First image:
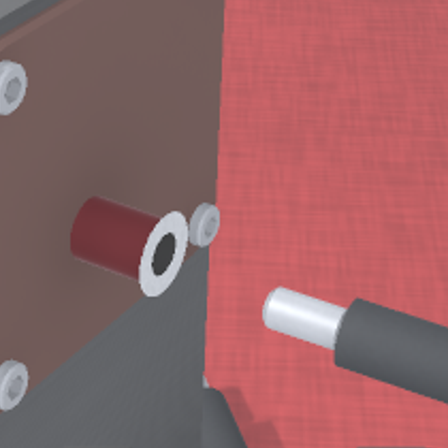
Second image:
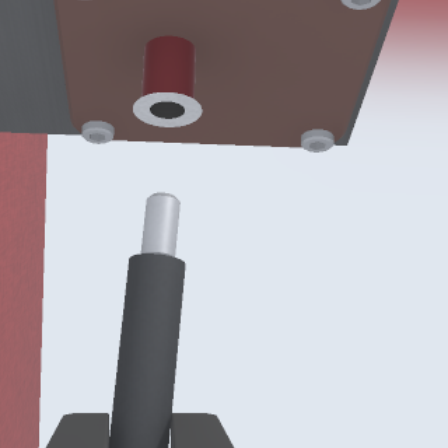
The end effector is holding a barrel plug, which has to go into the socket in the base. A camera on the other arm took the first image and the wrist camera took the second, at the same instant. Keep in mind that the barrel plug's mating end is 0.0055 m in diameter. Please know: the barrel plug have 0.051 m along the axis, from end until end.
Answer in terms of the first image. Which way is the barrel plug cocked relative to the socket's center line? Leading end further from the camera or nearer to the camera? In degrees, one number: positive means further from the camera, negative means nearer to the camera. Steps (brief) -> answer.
Leading end at [268, 305]
20 mm back along its center line: [414, 354]
If it were straight, that would be at [408, 355]
The difference has a component of 6.1 px further from the camera
At about 2.62 px/mm, that's 6.1 / 2.62 = 2.3 mm
Its rear end leans asin(2.3 / 20) = 7° that way, so its leading end points nearer to the camera
Answer: -7
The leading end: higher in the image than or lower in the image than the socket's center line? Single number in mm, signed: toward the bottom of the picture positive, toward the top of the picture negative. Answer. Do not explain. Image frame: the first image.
1.7
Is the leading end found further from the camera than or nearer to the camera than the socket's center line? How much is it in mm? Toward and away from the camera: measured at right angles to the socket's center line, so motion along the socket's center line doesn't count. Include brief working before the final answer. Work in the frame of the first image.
The first image: leading end at [268, 305], socket at [163, 254]
The second image: leading end at [163, 196], socket at [167, 110]
Let g be the gap along the axis, d the offset away from the first image's camera, and s the offset downward in the first image
s ≈ 1.7 mm
In the first image it looks 14.8 mm out along the axis: 0.9 g + 0.44 d = 14.8
In the second image it looks 0.1 mm across the axis (right is positive): -0.59 d - 0.81 s = 0.1
Solving: g = 17.7 mm, d = -2.5 mm
Answer: Nearer, 2.5 mm
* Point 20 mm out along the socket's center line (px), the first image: [295, 300]
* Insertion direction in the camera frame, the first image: [-0.86, -0.27, 0.43]
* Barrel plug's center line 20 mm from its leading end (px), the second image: [151, 317]
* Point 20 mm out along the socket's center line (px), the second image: [162, 216]
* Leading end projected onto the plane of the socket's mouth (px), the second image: [168, 101]
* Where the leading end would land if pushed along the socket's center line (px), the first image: [151, 263]
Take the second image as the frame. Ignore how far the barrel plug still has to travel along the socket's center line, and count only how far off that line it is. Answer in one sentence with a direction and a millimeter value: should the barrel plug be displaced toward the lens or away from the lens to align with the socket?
It should be displaced 2.9 mm away from the lens.
